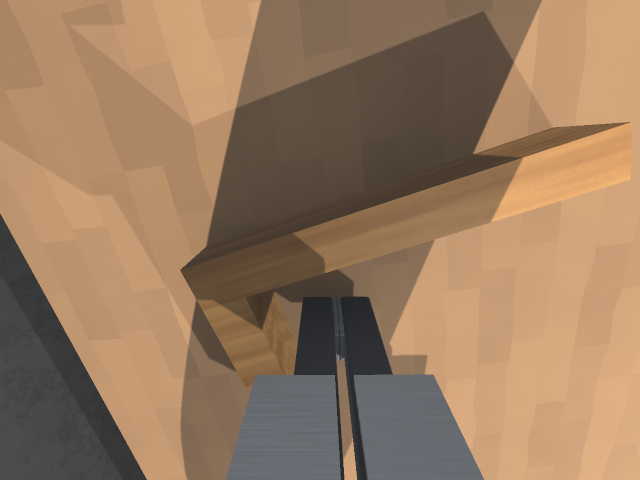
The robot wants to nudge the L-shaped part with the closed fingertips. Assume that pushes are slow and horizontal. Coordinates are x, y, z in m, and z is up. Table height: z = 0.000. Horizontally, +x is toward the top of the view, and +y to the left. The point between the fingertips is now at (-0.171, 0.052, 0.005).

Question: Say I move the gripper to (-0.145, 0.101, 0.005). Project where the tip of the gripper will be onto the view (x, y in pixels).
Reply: (224, 258)

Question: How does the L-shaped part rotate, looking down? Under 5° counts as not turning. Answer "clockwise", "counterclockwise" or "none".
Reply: clockwise

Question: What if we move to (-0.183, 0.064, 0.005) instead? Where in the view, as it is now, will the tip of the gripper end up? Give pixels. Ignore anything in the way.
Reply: (309, 329)
